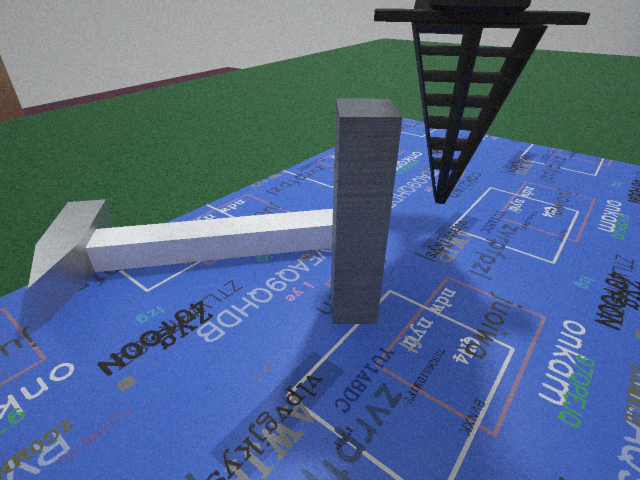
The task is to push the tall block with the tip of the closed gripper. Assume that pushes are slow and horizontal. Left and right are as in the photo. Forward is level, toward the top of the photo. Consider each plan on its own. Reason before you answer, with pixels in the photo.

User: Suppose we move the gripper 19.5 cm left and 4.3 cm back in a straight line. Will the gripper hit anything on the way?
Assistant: Path of the gripper's tip: (438, 199) to (161, 227)
Height above the table: 2.9 cm to 2.9 cm
Nothing is in the way.
Answer: No

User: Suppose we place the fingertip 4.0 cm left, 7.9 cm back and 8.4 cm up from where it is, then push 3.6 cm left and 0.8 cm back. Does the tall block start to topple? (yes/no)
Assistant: Center of mass: (358, 222)
Path: (427, 115) to (352, 120)
The push is 11.3 cm up, and the edge of the base is 1.3 cm past the center of mass.
Tipping takes table friction over about 0.1, and most tables have more.
Answer: yes
